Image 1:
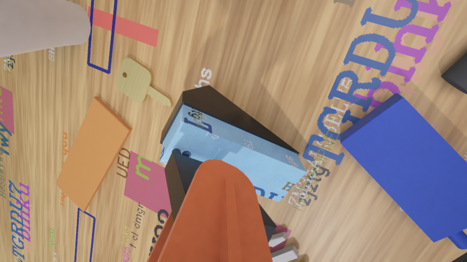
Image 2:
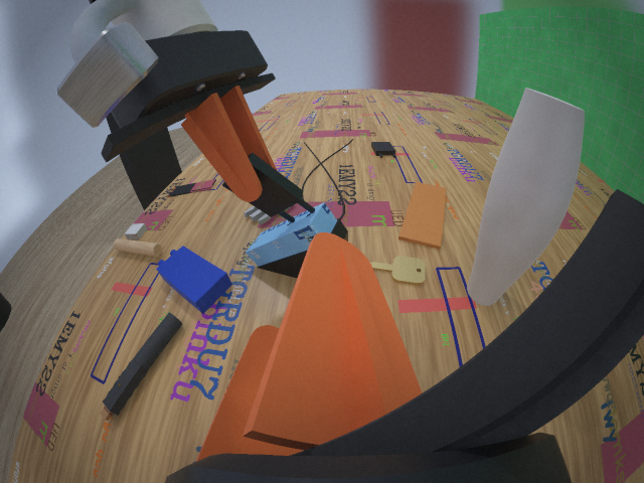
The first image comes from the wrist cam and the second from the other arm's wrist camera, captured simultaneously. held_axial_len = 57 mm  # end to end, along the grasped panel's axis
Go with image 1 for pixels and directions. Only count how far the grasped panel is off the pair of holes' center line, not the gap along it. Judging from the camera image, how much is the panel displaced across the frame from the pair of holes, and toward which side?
4.7 mm toward the left
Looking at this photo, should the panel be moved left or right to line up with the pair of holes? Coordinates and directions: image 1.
It should be moved right.
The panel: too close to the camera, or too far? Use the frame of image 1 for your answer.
Too close
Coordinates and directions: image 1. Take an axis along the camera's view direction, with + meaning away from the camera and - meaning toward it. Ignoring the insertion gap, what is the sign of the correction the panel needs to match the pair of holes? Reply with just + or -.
+
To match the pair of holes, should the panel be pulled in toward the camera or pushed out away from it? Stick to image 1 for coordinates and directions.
Pushed out
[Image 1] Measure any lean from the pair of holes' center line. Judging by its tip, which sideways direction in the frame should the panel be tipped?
Right
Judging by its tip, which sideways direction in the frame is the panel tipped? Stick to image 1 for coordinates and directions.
Left
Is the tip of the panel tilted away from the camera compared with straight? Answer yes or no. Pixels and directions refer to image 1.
yes
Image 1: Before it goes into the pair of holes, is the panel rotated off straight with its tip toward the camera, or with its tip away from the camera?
It's rotated with its tip away from the camera.
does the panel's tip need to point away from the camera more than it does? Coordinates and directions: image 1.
no
